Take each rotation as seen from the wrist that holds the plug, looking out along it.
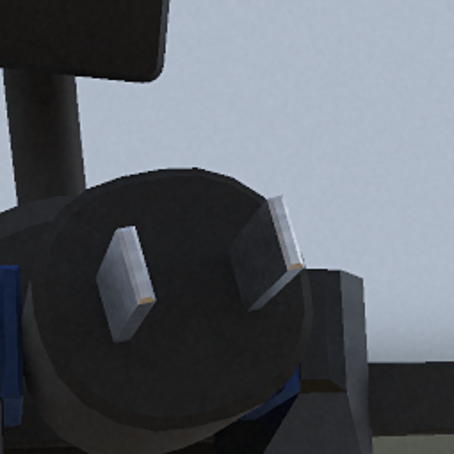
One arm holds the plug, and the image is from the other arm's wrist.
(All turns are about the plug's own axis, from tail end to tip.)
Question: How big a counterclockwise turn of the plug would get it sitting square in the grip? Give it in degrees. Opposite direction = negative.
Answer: 13.5
